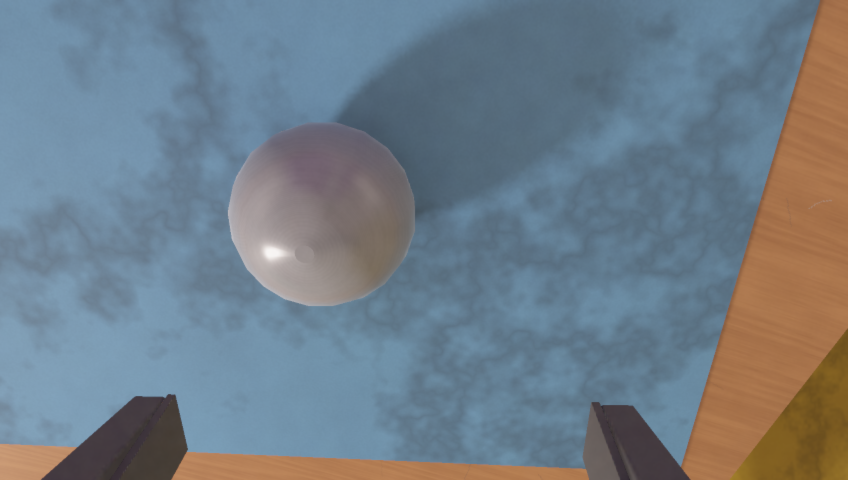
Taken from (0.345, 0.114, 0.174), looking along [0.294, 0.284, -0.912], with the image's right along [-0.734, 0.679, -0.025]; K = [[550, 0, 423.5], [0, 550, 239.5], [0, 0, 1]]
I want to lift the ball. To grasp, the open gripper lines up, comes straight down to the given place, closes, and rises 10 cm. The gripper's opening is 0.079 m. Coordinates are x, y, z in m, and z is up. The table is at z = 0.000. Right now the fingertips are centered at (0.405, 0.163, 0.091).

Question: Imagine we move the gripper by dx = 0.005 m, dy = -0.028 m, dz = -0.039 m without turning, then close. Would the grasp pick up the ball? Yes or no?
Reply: No

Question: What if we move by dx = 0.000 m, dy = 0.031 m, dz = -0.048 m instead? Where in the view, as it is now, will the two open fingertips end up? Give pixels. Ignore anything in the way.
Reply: (336, 365) and (608, 370)

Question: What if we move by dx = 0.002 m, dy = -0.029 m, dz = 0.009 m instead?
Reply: (18, 365) and (486, 374)

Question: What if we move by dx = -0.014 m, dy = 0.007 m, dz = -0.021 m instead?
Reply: (284, 342) and (634, 348)

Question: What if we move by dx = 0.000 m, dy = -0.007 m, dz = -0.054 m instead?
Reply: (244, 272) and (524, 276)

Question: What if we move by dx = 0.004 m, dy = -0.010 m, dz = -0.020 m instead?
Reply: (174, 340) and (523, 345)

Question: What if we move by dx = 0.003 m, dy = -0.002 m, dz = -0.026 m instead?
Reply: (214, 349) and (544, 354)
